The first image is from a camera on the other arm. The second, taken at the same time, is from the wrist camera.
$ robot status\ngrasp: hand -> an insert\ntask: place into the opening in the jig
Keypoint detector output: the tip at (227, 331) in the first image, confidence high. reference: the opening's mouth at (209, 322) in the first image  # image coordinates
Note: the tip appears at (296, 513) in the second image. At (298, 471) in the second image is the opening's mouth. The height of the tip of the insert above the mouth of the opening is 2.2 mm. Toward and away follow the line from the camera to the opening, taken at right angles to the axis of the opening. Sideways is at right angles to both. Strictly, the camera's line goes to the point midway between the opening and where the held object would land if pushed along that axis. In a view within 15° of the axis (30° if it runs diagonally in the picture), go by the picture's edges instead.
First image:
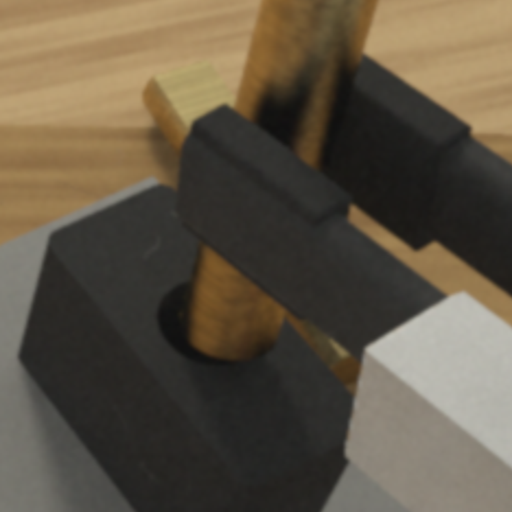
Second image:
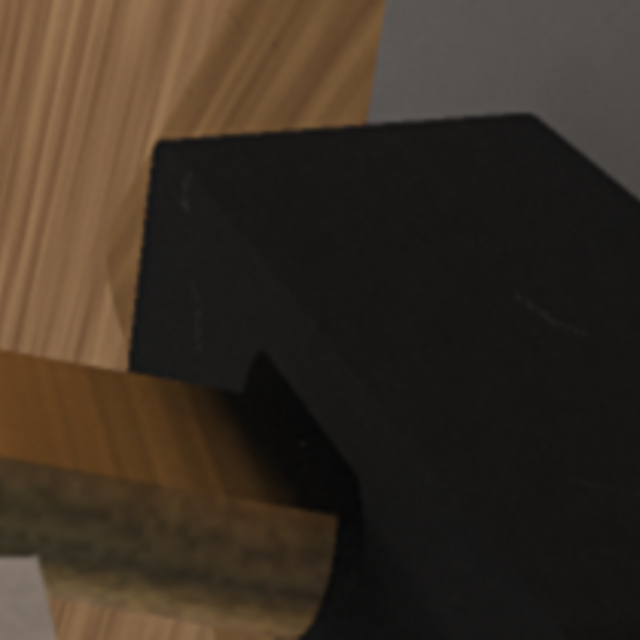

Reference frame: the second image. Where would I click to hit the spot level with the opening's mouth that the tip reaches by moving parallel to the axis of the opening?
(325, 509)
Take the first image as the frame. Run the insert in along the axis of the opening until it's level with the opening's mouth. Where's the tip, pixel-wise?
(224, 339)
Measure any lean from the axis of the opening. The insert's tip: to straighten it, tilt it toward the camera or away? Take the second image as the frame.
Away, by 3.7°.
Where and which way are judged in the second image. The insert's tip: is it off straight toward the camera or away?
Toward, by 3.7°.
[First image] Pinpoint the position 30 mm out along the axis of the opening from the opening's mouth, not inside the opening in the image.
(254, 208)
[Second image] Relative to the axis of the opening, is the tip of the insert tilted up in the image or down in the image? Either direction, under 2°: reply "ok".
Down
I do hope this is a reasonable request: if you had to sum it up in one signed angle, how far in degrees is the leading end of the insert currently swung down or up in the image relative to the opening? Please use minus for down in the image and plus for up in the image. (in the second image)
-15.4°
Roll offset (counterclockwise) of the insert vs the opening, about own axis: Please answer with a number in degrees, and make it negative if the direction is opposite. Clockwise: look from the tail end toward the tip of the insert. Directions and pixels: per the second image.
3.9
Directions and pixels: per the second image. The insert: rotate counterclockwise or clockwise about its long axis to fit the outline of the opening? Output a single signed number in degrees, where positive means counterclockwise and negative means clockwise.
-3.9
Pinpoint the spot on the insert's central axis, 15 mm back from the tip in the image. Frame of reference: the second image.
(87, 475)
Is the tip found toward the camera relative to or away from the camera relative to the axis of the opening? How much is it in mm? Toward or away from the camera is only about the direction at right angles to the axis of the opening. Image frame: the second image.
Toward, 3.0 mm
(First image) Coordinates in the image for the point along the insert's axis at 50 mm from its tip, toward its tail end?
(300, 68)
